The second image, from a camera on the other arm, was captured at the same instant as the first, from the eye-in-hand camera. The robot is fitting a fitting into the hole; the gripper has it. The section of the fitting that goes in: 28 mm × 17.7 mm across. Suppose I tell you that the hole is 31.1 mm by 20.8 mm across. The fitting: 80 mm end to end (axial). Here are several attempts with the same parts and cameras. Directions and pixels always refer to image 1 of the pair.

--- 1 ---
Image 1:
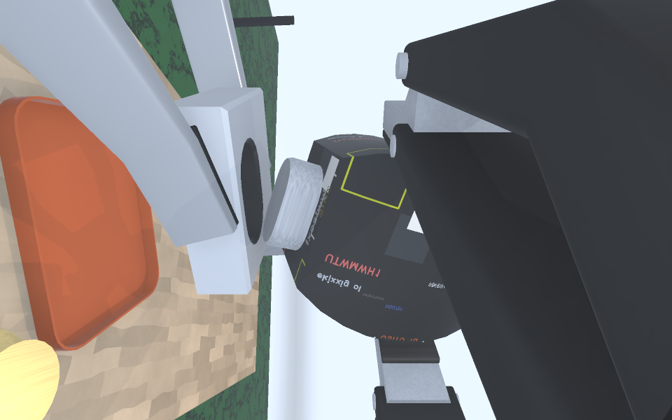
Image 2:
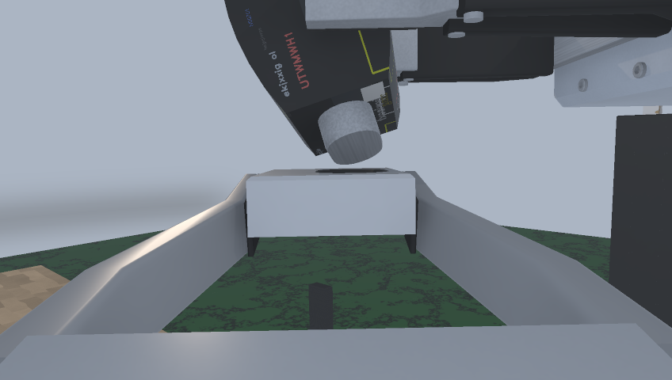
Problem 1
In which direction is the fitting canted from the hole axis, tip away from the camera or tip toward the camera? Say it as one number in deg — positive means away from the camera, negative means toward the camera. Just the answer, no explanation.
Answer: -23
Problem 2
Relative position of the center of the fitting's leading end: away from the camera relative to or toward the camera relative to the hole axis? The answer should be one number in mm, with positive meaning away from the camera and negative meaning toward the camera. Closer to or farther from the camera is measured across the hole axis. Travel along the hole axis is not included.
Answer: -1
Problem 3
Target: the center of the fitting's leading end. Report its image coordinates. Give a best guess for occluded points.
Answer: [275, 200]
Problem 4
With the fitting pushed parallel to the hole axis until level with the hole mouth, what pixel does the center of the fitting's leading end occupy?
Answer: [252, 200]

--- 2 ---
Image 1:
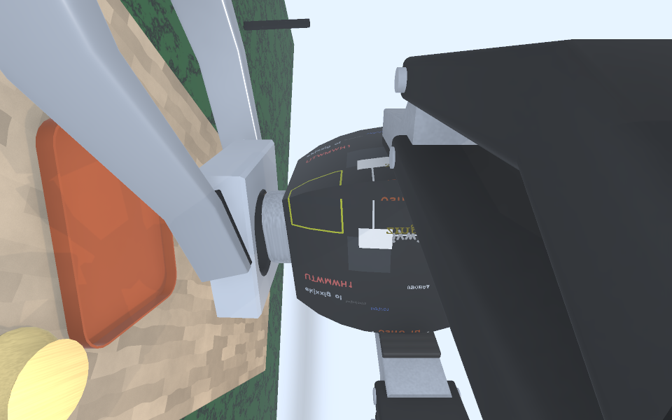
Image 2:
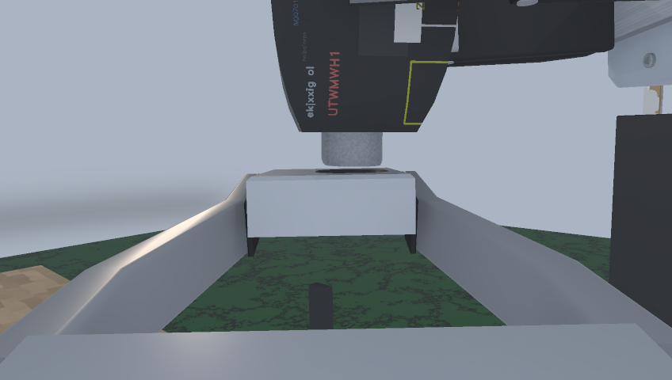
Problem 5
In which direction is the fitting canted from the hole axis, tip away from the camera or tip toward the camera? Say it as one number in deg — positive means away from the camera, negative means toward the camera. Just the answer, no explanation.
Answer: 2
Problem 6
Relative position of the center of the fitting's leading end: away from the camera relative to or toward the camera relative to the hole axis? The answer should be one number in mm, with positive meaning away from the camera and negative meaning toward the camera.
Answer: -1
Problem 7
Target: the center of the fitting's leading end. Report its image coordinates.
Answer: [270, 227]
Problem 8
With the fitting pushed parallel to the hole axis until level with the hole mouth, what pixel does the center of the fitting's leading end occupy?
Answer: [264, 227]

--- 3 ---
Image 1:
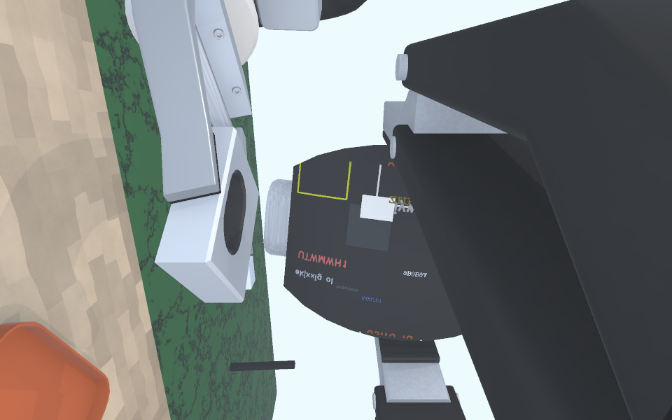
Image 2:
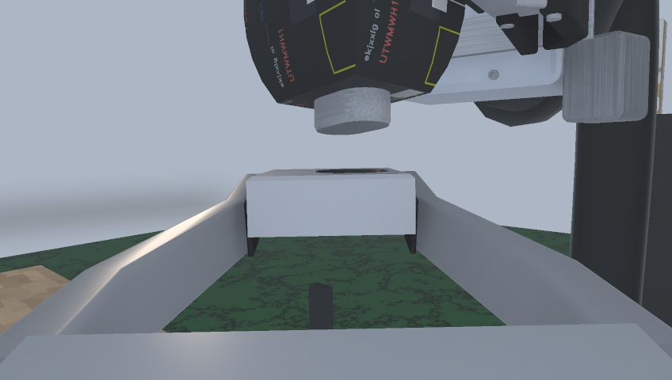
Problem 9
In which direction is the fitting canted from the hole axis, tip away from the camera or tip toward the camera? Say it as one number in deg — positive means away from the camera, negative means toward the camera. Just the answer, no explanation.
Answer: 4
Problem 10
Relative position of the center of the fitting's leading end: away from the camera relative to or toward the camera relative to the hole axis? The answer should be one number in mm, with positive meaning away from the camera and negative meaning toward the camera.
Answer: -2
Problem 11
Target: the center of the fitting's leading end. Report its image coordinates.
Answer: [271, 216]
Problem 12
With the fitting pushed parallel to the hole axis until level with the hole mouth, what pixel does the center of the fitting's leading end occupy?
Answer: [234, 216]
